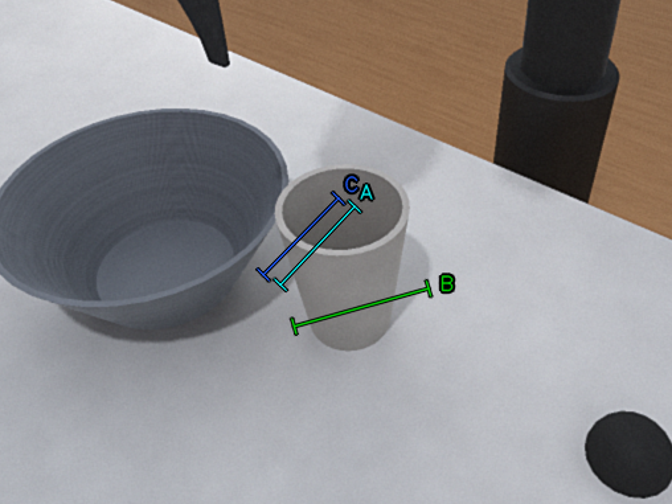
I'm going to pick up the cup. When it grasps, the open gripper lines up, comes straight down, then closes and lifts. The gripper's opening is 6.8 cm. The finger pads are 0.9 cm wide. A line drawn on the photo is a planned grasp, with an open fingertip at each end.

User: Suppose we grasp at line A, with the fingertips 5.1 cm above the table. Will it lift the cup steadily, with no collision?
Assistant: Yes
